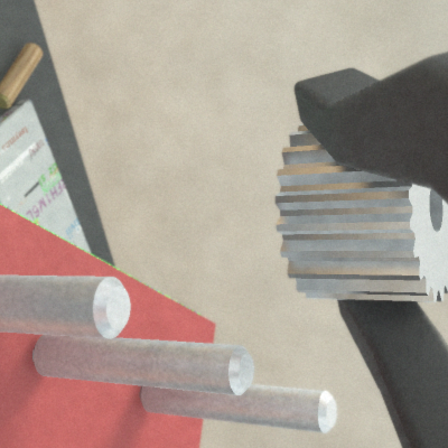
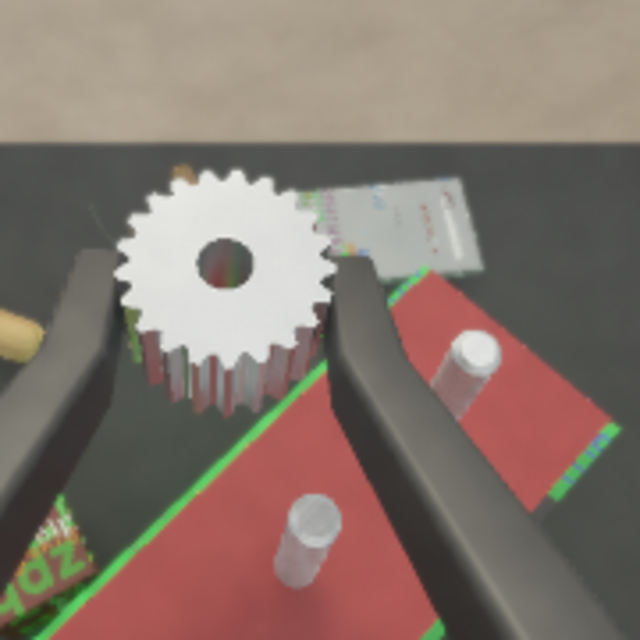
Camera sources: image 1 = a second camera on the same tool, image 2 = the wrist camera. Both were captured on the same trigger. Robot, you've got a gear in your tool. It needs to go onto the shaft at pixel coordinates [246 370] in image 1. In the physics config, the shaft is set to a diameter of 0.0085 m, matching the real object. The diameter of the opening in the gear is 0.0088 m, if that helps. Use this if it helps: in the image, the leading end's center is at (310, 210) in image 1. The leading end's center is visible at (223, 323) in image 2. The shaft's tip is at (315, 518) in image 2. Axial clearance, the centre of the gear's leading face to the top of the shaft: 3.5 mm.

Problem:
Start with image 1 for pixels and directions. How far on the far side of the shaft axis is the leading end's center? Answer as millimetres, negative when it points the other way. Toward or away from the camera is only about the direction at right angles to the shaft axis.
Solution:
20.5

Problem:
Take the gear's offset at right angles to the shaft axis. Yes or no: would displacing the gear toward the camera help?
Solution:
Yes

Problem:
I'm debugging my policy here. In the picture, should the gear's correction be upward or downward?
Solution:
Downward
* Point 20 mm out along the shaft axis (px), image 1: (363, 380)
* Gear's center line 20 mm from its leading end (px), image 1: (419, 207)
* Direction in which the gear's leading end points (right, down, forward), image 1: [-0.81, 0.04, 0.59]
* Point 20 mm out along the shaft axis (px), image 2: (329, 487)
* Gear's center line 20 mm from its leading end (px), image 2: (225, 271)
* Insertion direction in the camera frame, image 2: [0.00, 0.46, 0.89]
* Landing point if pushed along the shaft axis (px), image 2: (223, 331)
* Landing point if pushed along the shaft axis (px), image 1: (293, 211)
